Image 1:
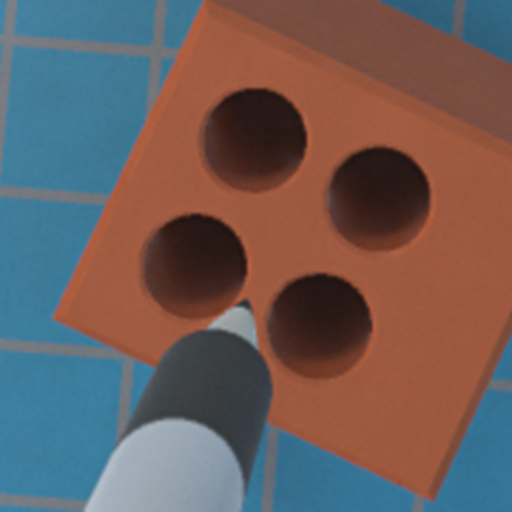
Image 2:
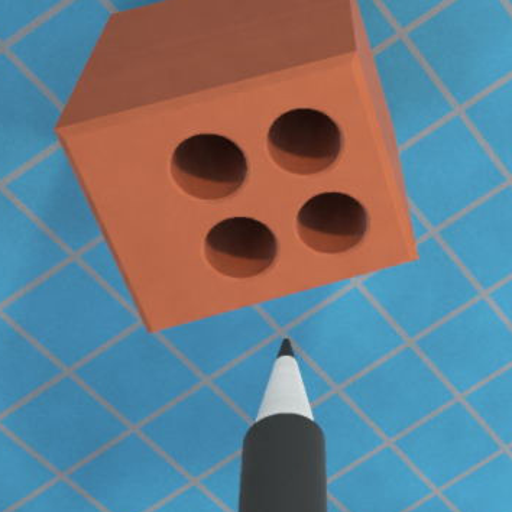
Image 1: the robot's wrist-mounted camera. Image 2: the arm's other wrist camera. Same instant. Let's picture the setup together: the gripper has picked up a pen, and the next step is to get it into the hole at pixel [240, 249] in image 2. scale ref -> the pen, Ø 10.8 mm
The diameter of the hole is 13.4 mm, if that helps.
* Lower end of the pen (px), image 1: (245, 304)

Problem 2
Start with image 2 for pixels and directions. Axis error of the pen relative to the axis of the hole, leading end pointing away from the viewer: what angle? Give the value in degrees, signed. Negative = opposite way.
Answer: 0
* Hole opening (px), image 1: (379, 200)
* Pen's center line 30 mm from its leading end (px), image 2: (283, 474)
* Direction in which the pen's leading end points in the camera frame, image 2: [-0.19, -0.44, 0.88]
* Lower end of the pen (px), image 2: (286, 341)
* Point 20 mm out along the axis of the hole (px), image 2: (234, 307)
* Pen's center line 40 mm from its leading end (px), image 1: (184, 462)
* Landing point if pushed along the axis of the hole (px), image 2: (288, 212)

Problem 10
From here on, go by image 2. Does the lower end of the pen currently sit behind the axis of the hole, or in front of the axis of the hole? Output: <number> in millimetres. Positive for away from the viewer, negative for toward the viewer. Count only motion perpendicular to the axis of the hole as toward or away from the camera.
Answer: -8.5

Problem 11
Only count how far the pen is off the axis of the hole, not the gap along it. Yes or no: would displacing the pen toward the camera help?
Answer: No
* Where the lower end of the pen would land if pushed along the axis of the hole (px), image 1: (286, 199)

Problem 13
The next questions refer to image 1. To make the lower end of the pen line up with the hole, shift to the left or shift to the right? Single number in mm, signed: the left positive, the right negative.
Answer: -11.9
